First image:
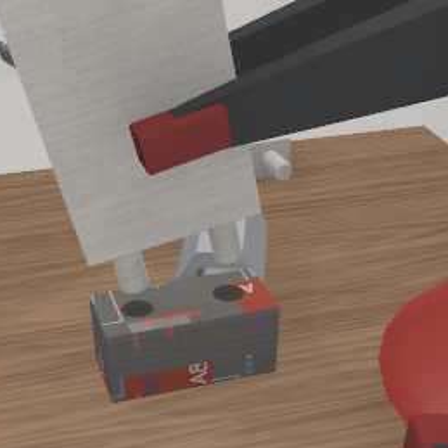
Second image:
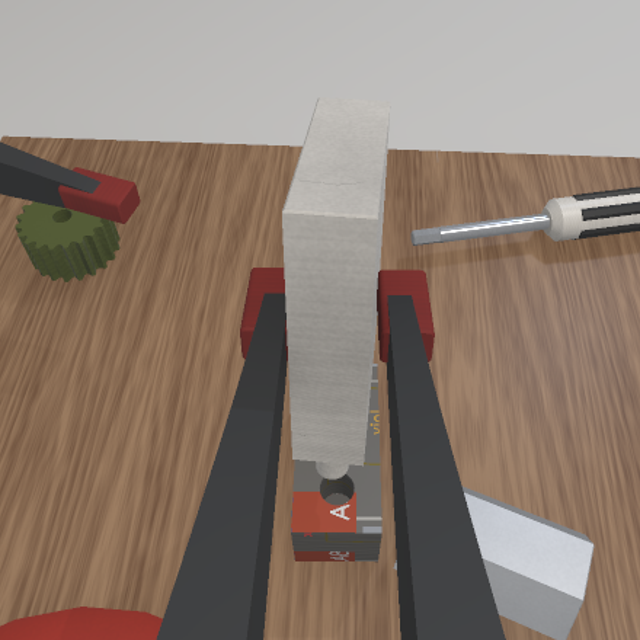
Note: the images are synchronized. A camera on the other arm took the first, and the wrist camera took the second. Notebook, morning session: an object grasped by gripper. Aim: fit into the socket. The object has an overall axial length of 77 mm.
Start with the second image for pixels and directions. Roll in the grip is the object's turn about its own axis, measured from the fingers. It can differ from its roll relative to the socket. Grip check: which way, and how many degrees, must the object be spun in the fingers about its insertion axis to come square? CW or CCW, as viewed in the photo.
CCW 5°
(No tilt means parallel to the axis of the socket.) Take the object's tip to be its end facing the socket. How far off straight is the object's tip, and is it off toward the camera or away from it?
13°, toward the camera
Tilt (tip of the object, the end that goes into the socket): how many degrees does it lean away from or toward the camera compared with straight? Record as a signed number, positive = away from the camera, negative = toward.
-13°
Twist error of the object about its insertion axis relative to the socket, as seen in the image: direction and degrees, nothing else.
clockwise 5°
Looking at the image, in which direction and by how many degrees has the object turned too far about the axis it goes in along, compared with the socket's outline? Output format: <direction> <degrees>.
clockwise 5
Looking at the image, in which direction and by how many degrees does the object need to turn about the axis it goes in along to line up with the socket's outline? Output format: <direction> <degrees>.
counterclockwise 5
